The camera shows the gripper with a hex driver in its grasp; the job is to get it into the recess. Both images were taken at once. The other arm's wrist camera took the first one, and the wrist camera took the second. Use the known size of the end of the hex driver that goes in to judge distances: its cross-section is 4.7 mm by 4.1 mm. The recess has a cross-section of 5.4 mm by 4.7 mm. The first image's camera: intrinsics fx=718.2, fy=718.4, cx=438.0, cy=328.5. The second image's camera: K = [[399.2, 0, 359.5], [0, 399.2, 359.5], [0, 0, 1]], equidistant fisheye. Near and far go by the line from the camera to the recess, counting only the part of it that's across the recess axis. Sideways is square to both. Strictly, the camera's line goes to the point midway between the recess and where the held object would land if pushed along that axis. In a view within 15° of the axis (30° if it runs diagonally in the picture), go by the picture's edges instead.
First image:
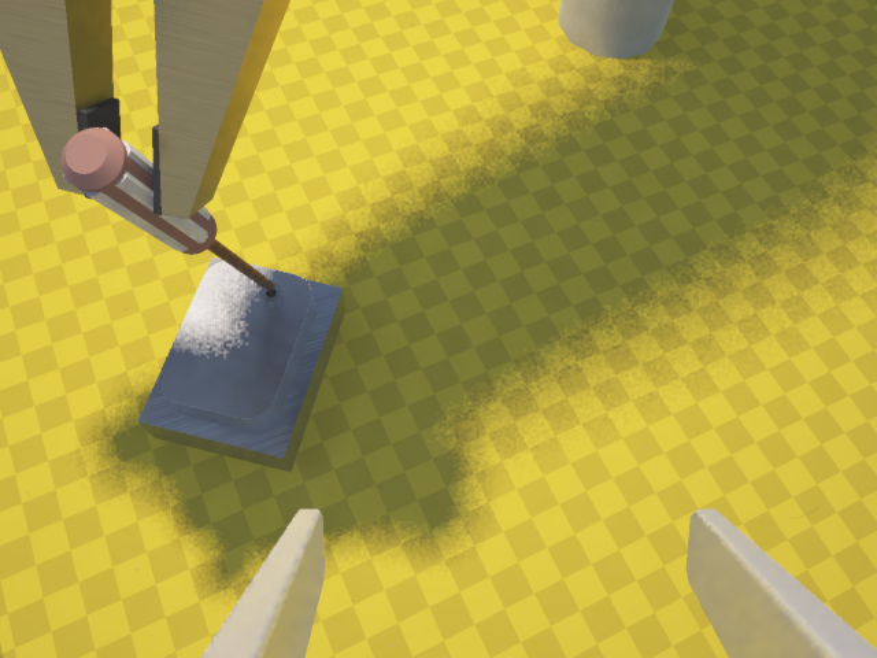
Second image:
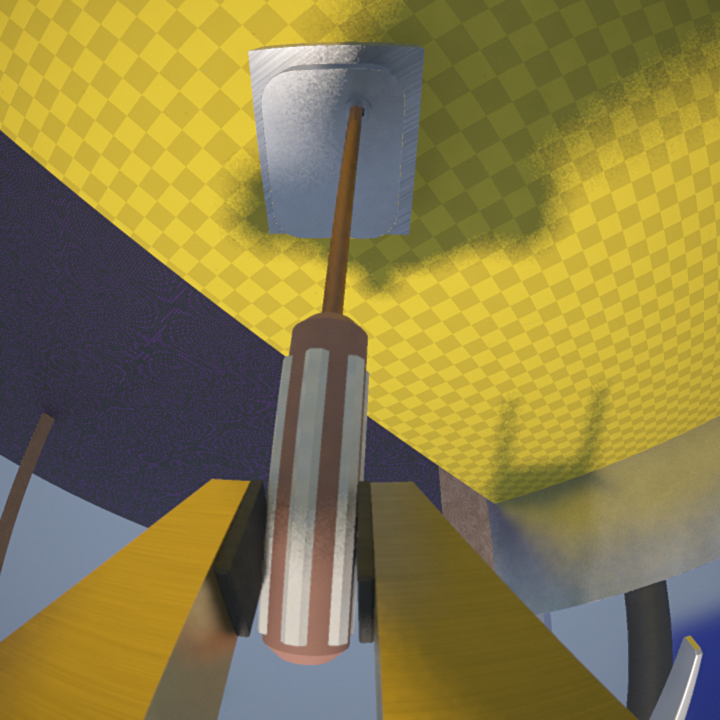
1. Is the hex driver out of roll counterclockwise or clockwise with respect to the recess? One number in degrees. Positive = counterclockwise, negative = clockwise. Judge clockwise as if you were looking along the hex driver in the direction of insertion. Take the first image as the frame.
1

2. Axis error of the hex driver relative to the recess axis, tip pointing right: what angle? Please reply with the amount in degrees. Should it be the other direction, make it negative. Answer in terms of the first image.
12

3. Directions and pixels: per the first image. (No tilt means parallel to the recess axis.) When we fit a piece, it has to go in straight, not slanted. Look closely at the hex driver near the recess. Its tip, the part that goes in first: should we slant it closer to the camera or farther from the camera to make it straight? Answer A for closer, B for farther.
A

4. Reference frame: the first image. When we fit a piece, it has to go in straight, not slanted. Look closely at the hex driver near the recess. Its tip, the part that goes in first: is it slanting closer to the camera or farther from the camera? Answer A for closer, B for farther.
B

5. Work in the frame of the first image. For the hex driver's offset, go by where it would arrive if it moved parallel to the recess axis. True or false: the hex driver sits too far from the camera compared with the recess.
True

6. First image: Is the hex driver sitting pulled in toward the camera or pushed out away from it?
Pushed out away from the camera, 1.3 mm.
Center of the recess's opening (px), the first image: [271, 292]
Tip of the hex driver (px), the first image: [270, 286]
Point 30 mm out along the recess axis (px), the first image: [259, 257]
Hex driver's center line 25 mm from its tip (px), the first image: [252, 274]
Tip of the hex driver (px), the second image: [356, 110]
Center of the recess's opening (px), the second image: [357, 112]
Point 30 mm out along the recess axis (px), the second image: [354, 135]
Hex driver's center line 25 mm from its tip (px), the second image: [350, 151]
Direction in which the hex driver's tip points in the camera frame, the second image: [0.06, -0.92, 0.38]
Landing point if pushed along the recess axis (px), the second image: [356, 108]
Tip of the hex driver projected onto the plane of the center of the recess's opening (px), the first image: [271, 289]
